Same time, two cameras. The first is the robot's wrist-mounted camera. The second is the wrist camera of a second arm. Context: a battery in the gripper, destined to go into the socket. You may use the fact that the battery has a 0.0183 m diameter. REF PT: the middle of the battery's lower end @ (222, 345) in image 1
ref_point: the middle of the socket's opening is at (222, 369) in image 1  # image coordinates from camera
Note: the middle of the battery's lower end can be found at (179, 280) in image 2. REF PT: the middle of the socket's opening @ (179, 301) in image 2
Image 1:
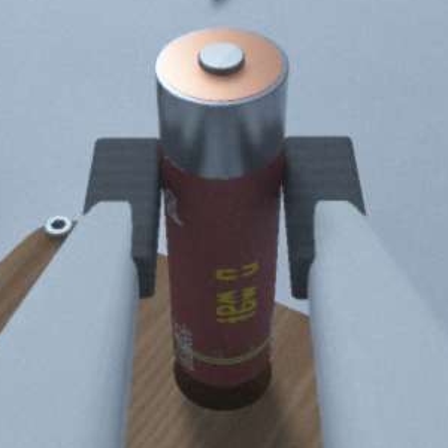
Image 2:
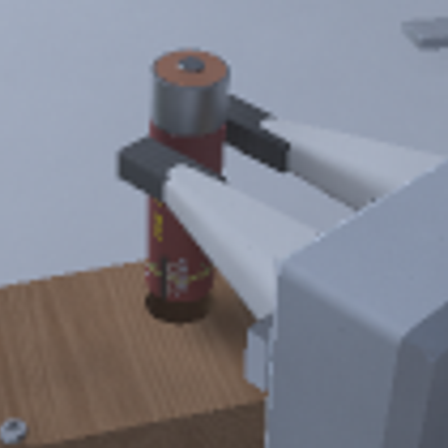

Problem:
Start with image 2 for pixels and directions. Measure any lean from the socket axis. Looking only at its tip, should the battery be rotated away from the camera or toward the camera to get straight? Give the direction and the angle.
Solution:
Toward the camera, 2°
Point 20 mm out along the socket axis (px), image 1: (222, 299)
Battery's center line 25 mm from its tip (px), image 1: (222, 257)
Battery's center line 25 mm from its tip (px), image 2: (183, 204)
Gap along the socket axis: 7 mm
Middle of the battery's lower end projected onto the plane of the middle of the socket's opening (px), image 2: (180, 301)
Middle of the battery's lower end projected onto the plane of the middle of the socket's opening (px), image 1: (222, 370)
